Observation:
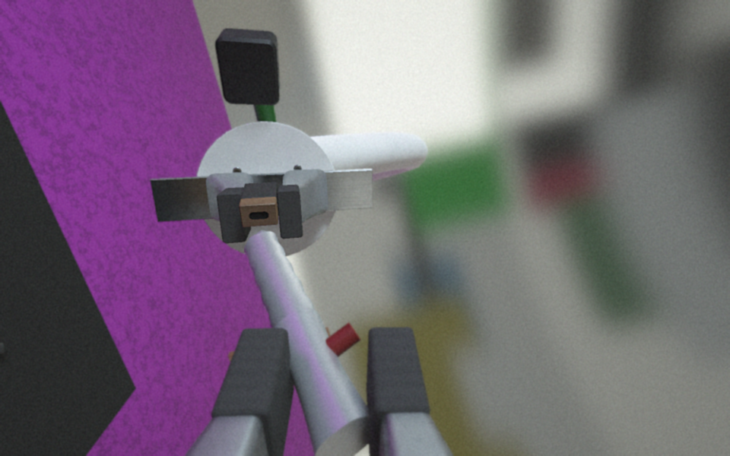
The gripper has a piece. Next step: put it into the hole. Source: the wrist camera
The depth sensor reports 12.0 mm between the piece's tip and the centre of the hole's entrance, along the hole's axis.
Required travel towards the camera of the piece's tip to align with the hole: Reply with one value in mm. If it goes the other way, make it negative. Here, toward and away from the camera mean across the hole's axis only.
+2.6

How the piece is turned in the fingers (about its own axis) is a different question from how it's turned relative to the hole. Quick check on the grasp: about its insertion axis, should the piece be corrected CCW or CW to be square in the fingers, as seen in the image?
CW

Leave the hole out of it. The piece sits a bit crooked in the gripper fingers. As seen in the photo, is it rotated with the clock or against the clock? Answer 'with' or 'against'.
against
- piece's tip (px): (257, 237)

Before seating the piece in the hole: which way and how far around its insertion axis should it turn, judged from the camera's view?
clockwise 26°

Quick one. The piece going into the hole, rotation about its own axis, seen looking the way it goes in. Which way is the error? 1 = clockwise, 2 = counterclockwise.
2
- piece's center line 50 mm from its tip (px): (299, 331)

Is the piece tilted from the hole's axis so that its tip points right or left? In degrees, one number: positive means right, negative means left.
-14

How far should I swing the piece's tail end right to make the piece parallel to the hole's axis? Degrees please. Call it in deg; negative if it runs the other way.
-14
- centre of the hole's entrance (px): (258, 215)

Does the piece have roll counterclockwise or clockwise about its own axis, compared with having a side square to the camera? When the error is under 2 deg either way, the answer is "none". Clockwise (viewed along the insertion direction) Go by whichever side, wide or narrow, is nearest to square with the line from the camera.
counterclockwise
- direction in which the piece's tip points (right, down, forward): [-0.45, -0.44, 0.78]
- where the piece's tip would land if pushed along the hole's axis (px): (259, 221)
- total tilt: 15 deg
